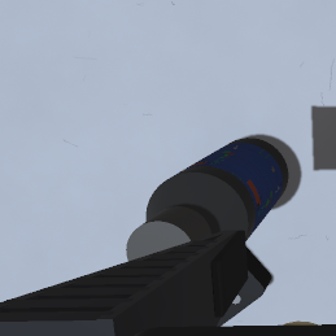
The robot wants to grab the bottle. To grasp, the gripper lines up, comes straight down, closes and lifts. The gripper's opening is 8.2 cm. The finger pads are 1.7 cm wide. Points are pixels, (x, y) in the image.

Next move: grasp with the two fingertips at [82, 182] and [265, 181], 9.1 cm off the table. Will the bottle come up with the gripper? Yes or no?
No
